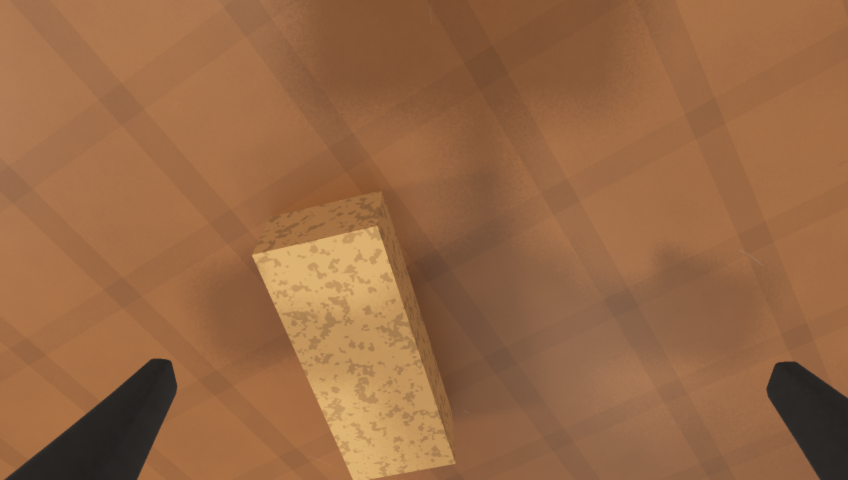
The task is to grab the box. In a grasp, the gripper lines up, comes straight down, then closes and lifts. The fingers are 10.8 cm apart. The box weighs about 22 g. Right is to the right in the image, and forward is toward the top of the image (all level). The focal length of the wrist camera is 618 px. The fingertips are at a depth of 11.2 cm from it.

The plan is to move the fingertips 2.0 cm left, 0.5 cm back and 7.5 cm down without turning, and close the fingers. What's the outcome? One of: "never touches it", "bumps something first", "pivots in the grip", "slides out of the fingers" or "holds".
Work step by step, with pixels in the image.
Open fingertips: [201, 216] and [571, 218]
Their height above the table: 1.5 cm
Way in: clear.
The fingers overlap it by 0.9 cm from their tips.
They meet a corner or a slope.
That's too steep for friction to hold.
Answer: slides out of the fingers
